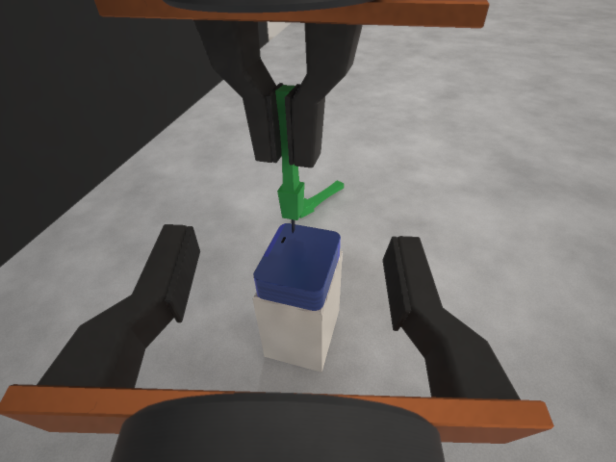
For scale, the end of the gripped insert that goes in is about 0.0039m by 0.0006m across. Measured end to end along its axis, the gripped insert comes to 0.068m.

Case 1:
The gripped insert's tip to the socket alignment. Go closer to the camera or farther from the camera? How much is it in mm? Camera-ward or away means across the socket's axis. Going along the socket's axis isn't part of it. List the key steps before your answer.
Tip at [293, 231], socket at [283, 239]
Gap along the axis ≈ 4.3 mm
Pushed straight in, it lands at [294, 237]
Its miss has a component of 1.3 px farther from the camera
Scale that way ≈ 1.32 px/mm
Offset = 1.3 / 1.32 = 1.0 mm
Answer: Closer, 1.0 mm

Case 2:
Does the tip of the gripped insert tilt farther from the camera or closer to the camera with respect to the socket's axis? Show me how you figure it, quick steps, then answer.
Tip at [293, 231]
50 mm back along its center line: [288, 134]
If it were straight, that would be at [287, 137]
The difference has a component of 3.0 px farther from the camera
At about 1.1 px/mm, that's 3.0 / 1.1 = 2.7 mm
Its upper end leans asin(2.7 / 50) = 3° that way, so its tip points closer to the camera
Answer: Closer
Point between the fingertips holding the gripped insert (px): [288, 156]
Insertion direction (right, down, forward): [0.02, 0.76, 0.65]
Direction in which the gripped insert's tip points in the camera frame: [0.02, 0.79, 0.61]
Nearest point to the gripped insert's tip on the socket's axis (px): [282, 233]
